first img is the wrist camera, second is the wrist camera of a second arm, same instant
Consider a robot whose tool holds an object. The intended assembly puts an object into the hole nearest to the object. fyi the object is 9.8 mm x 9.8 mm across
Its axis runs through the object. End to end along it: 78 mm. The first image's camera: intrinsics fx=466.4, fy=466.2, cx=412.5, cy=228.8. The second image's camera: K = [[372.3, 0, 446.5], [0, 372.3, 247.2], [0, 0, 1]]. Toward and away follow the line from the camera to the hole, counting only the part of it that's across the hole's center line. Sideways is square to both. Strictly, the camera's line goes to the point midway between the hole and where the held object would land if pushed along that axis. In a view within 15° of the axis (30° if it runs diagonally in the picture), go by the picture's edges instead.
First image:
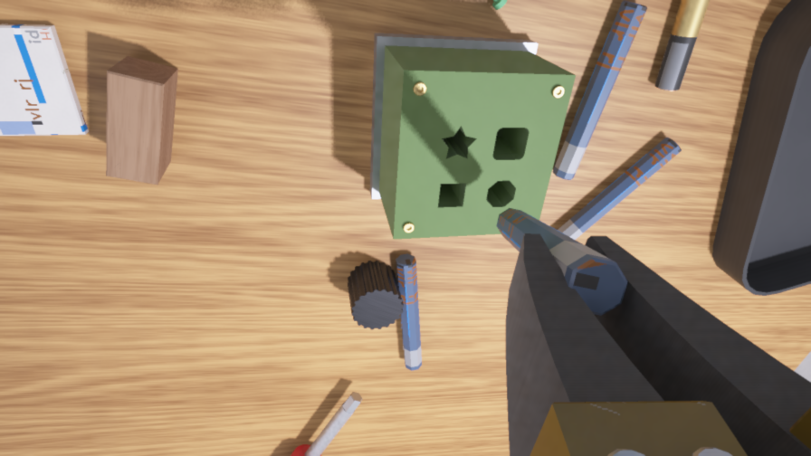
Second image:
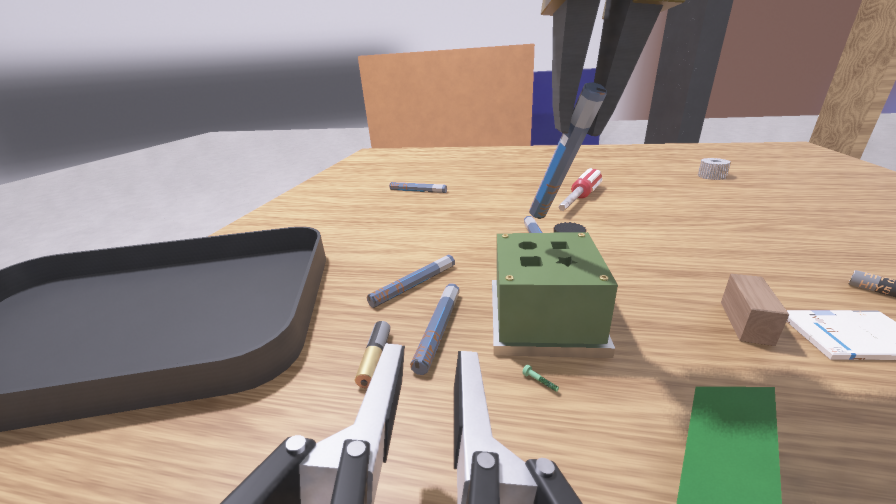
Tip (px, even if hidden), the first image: [511, 222]
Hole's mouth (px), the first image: [501, 194]
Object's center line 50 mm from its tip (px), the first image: [552, 253]
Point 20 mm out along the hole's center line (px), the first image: [521, 221]
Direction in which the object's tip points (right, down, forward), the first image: [0.02, -0.16, 0.99]
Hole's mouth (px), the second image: [527, 245]
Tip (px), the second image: [537, 213]
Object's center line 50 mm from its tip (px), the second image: [570, 142]
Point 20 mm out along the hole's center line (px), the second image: [529, 215]
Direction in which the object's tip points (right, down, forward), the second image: [-0.14, 0.62, 0.77]
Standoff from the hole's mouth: 0.0217 m
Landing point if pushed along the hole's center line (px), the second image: [535, 245]
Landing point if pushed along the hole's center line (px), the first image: [489, 193]
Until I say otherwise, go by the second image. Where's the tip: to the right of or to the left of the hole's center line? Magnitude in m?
Right, 0.0046 m
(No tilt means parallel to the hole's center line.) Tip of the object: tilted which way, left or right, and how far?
16° to the left
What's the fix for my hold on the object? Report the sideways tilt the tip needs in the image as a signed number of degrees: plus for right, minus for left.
16°
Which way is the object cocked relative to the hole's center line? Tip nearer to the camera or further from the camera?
Further
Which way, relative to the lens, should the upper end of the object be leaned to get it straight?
Away from the lens
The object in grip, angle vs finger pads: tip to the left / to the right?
Left
